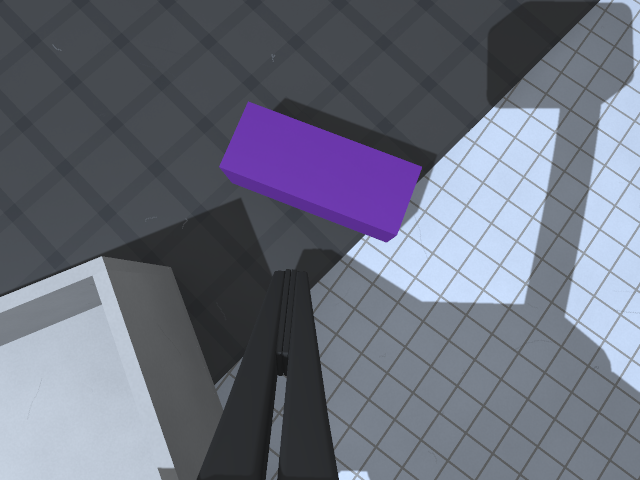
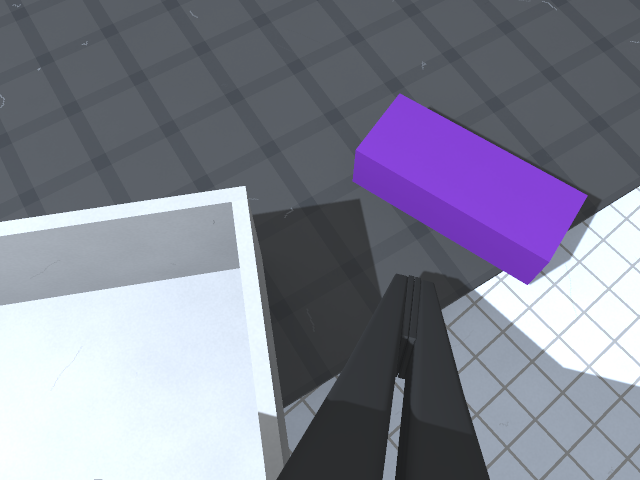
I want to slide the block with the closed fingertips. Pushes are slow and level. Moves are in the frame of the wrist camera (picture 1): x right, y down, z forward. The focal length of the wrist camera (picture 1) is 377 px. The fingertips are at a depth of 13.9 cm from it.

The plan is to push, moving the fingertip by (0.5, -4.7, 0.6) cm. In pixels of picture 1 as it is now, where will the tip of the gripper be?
(304, 156)

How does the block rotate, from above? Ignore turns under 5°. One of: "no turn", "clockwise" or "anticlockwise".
clockwise

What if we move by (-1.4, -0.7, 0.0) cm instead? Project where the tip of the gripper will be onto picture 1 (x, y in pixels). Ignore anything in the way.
(252, 262)
